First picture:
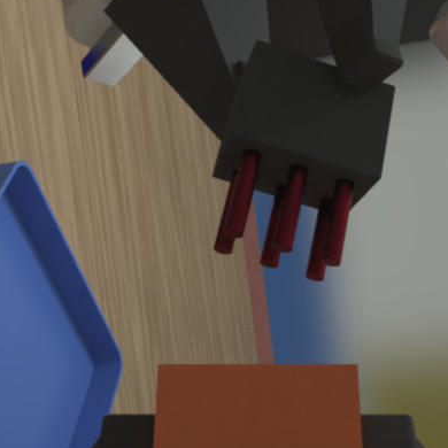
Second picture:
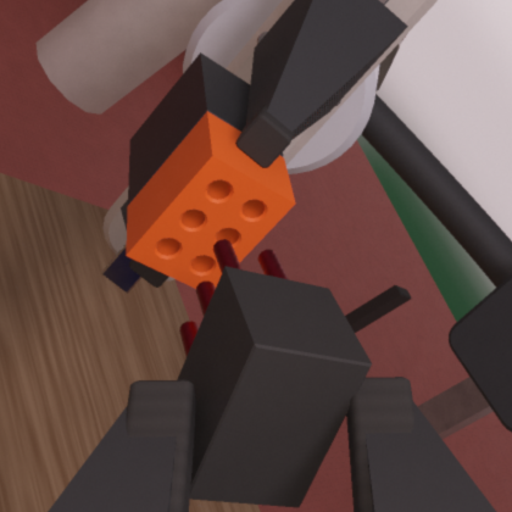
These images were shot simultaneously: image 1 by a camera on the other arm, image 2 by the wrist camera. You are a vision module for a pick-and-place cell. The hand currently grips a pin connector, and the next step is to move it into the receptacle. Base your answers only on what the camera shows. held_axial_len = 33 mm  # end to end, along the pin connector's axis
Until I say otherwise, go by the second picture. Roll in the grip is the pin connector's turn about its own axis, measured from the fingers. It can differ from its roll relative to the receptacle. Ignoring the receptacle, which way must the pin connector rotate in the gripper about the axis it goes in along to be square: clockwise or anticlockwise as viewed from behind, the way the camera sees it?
anticlockwise
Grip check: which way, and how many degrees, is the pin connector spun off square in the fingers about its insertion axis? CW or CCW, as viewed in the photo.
CW 23°
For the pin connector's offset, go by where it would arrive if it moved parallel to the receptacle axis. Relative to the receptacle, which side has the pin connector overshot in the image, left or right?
Right
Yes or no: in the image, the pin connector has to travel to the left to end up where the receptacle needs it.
Yes
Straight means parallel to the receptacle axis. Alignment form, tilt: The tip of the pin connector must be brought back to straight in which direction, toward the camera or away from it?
The tip must be brought back 9° toward the camera.
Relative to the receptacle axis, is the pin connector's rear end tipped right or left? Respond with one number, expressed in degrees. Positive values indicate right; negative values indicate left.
+8
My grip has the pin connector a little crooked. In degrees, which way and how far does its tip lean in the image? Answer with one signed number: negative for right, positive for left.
8°
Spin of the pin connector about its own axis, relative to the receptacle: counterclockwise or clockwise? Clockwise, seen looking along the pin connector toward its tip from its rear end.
counterclockwise
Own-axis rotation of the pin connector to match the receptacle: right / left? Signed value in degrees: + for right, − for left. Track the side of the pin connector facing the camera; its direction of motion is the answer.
+15
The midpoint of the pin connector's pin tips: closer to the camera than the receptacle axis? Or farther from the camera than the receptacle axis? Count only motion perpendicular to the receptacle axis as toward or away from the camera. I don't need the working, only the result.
closer
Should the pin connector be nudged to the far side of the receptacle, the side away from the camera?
Yes
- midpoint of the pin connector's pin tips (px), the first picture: (275, 256)
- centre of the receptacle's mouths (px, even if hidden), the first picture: (257, 380)
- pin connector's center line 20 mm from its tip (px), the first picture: (298, 150)
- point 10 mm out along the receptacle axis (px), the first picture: (257, 315)
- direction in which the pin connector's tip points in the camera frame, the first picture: [-0.20, 0.88, -0.42]
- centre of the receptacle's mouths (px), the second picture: (210, 229)
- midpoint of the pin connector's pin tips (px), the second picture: (227, 293)
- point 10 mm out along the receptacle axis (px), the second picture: (214, 265)
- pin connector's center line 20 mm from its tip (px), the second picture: (255, 369)
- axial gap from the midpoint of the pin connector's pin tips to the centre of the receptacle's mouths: 19.8 mm
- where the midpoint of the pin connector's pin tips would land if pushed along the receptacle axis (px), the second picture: (219, 219)
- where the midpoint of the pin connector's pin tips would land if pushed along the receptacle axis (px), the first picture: (276, 380)
